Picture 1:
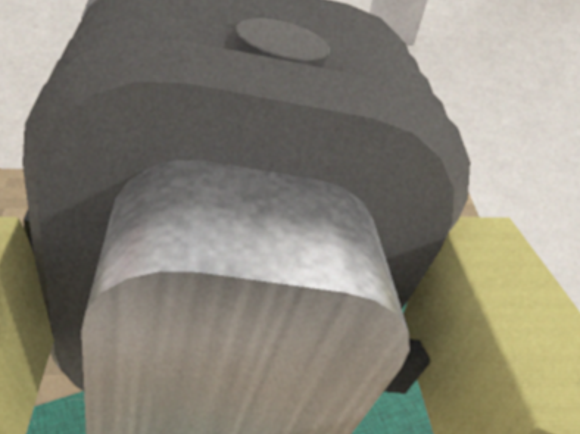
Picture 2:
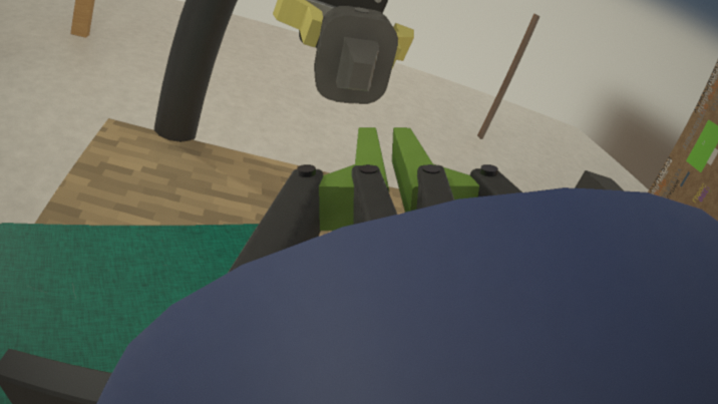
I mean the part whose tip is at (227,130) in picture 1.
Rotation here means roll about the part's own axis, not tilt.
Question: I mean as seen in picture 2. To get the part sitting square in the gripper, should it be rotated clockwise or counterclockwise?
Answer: clockwise
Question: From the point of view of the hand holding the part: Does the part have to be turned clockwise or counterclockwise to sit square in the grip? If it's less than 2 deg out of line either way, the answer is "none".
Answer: counterclockwise
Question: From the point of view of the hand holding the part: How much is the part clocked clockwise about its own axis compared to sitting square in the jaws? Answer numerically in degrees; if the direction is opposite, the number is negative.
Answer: 11
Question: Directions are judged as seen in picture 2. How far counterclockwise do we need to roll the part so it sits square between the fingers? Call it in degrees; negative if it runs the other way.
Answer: -11
